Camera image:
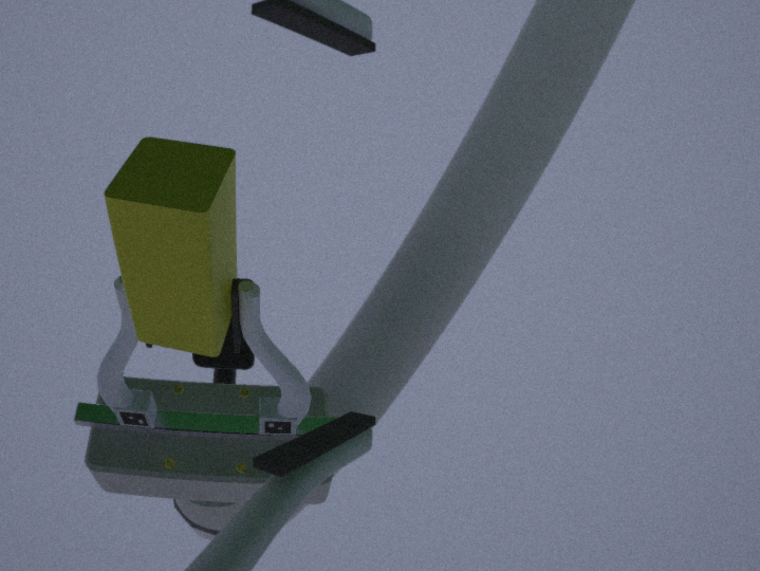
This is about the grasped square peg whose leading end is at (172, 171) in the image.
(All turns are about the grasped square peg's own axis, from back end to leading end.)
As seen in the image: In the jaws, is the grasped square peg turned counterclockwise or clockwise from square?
Clockwise
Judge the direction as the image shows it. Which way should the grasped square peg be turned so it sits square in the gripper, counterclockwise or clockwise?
Counterclockwise
